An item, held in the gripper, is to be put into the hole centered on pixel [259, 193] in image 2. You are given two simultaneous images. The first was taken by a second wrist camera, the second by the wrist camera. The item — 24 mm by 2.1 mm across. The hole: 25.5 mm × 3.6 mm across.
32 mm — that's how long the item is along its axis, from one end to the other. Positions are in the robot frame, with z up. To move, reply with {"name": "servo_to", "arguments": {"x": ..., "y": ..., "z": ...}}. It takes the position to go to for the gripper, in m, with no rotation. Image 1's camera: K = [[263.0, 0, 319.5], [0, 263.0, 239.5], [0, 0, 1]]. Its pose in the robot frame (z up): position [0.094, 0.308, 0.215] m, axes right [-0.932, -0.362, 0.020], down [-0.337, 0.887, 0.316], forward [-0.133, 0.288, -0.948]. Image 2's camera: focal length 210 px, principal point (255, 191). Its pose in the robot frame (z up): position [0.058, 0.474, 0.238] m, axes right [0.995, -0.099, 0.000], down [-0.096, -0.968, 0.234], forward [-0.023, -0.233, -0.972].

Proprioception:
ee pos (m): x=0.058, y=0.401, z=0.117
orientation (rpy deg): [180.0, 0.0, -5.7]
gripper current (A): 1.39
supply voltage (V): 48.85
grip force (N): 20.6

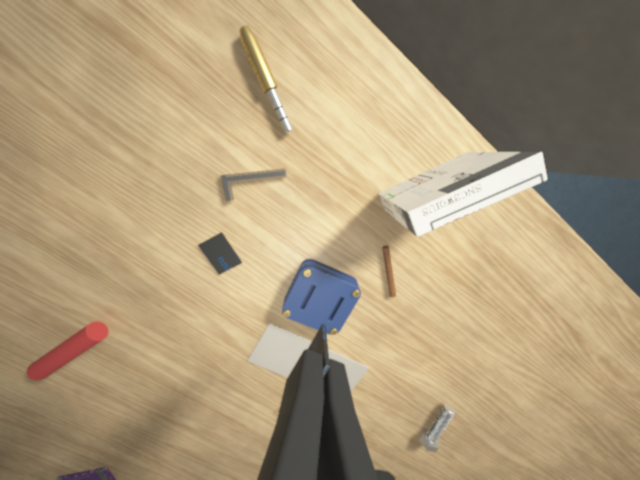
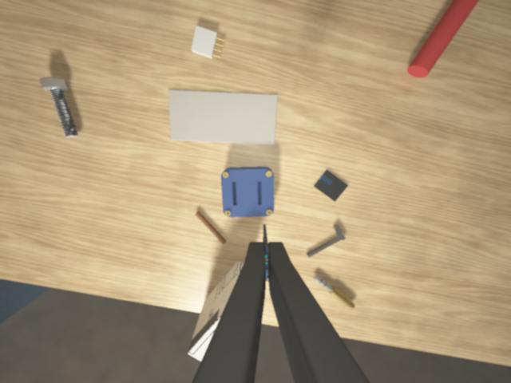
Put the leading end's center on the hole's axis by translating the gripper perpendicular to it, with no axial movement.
{"name": "servo_to", "arguments": {"x": 0.058, "y": 0.418, "z": 0.117}}

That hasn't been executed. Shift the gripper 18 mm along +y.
{"name": "servo_to", "arguments": {"x": 0.058, "y": 0.419, "z": 0.117}}
